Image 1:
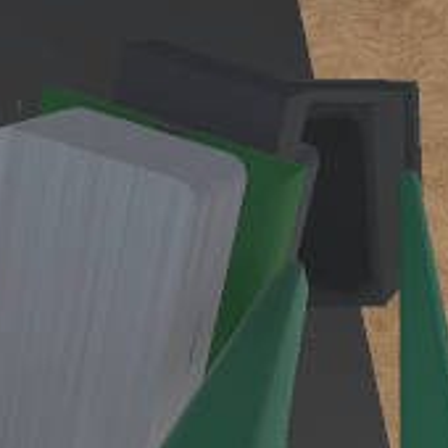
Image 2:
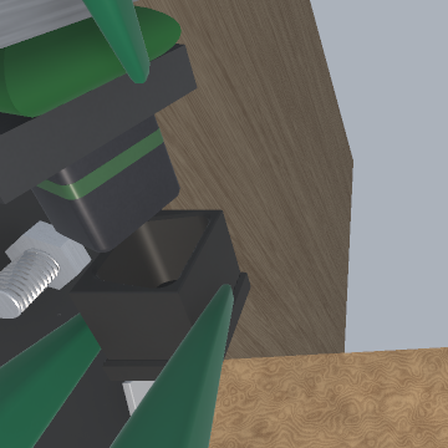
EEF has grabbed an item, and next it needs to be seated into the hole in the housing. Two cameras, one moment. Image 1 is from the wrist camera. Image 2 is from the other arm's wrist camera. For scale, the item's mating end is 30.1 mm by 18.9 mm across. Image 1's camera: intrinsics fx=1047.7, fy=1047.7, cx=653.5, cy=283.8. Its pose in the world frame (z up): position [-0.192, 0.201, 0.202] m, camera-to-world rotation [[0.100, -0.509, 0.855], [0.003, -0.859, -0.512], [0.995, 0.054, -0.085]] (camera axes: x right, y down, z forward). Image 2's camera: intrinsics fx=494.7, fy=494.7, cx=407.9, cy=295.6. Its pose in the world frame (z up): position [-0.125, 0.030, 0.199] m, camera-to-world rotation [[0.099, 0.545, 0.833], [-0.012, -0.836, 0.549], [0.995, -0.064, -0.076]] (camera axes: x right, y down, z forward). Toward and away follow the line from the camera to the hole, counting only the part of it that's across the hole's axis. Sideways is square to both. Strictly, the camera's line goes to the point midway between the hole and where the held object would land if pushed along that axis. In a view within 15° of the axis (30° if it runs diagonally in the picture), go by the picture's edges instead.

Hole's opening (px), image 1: [304, 207]
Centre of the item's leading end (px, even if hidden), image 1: [251, 212]
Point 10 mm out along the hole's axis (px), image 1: [285, 218]
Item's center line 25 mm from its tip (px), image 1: [191, 251]
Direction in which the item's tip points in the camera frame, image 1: [-0.01, -0.30, 0.95]
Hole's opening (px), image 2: [153, 246]
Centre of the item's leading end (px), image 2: [118, 214]
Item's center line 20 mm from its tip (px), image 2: [84, 141]
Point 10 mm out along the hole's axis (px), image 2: [139, 214]
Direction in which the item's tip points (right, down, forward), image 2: [-0.01, 0.73, 0.69]
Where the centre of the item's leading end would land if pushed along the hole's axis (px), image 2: [131, 244]
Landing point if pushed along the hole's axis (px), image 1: [270, 202]

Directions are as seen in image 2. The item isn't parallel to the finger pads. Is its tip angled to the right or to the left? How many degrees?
0 deg

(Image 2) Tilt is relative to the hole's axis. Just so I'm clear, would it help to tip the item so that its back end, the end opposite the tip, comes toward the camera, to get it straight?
No

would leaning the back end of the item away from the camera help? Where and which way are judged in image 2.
yes

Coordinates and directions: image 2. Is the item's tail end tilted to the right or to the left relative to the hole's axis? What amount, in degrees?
1 deg left

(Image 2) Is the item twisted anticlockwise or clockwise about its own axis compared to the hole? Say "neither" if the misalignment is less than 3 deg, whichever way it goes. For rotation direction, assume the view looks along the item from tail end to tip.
Clockwise

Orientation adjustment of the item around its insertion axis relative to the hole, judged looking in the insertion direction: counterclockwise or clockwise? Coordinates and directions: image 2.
counterclockwise

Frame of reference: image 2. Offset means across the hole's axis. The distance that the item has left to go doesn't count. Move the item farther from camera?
No

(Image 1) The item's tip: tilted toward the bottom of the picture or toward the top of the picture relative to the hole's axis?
Up
